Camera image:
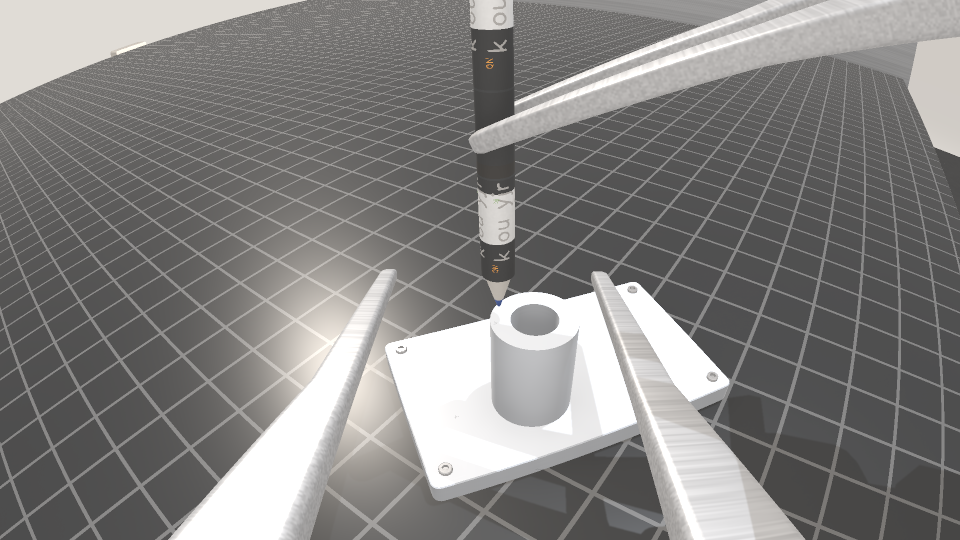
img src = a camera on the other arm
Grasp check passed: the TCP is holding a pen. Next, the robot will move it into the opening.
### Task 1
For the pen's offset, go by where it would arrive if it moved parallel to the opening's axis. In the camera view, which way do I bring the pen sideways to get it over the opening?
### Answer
To the right

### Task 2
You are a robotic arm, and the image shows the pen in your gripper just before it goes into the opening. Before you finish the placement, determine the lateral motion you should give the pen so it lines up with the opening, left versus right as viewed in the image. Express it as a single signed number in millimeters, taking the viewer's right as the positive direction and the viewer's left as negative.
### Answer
+10 mm

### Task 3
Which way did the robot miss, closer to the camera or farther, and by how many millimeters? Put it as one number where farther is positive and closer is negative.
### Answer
+2 mm

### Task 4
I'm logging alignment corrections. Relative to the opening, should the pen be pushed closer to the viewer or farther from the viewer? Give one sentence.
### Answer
It should be pushed closer to the viewer.
